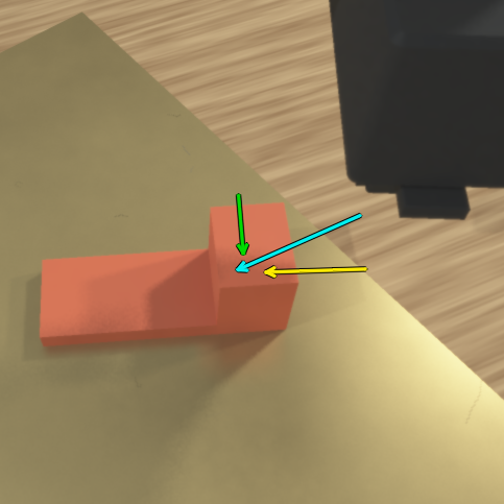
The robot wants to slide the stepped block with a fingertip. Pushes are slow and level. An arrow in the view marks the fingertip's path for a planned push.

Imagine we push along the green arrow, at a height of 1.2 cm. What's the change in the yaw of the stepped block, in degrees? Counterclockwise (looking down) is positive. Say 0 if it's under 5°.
-26
